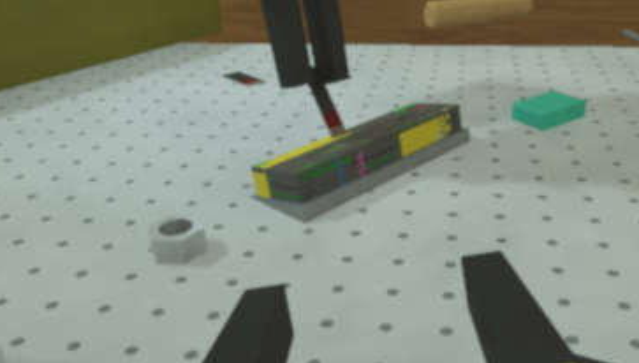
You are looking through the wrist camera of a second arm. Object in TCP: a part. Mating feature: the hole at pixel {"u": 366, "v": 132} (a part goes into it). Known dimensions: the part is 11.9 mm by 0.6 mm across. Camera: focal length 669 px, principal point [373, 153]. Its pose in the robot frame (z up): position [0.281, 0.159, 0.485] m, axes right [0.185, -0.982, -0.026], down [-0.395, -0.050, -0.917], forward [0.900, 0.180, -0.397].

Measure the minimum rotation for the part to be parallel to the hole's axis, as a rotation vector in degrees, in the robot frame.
[18, -12, 0]

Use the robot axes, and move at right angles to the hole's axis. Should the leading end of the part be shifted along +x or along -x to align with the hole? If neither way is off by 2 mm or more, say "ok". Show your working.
Move right ≈ 10.5 mm, along [0.27, -0.95, 0.13]
Move farther from the camera ≈ 3.7 mm, along [0.96, 0.26, -0.14]
x: 10.5 × 0.27 + 3.7 × 0.96 = 6.4 mm
Answer: +x

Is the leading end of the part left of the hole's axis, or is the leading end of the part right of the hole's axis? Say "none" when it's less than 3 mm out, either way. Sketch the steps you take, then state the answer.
Tip at [340, 136], hole at [366, 132]
Gap along the axis ≈ 1.3 mm
Pushed straight in, it lands at [340, 139]
Its miss has a component of 26.4 px left
Scale that way ≈ 2.52 px/mm
Offset = 26.4 / 2.52 = 10.5 mm
Answer: Left

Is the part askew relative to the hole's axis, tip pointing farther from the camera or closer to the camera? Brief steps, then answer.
If it were straight, the part would be seen about 77° from end-on
It's seen about 94° from end-on
Its rear end leans 94 - 77 = 17° farther from the camera, so its tip points closer to the camera
Answer: Closer

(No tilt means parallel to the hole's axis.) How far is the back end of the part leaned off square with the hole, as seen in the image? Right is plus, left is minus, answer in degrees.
-14°

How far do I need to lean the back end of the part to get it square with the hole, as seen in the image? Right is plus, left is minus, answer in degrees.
14°

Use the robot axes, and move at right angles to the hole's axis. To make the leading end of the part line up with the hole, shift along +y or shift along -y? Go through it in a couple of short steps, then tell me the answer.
Move right ≈ 10.5 mm, along [0.27, -0.95, 0.13]
Move farther from the camera ≈ 3.7 mm, along [0.96, 0.26, -0.14]
y: 10.5 × -0.95 + 3.7 × 0.26 = -9.0 mm
Answer: -y

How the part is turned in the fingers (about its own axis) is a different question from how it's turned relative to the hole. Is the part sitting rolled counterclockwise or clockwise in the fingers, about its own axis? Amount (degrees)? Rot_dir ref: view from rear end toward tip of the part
Hard to tell from this view: somewhere between 6° clockwise and 21° counterclockwise. I'd look again from closer, or from another side.

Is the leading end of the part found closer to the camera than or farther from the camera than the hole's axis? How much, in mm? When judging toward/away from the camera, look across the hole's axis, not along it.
Can't tell exactly from this view: probably between 11.0 mm closer and 2.0 mm farther. I'd look again from closer, or from another side.

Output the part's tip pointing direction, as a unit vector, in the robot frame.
[-0.30, -0.45, -0.84]

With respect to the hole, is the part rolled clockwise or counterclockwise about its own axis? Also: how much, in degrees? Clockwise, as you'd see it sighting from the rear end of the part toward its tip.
Unclear from this view: somewhere between 5° counterclockwise and 33° counterclockwise. A closer look or another angle would help.
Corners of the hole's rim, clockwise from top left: [354, 136], [375, 127], [377, 128], [356, 136]
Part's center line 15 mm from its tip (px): [324, 101]
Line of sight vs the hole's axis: 76°
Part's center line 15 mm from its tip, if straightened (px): [333, 99]
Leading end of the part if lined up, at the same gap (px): [365, 129]
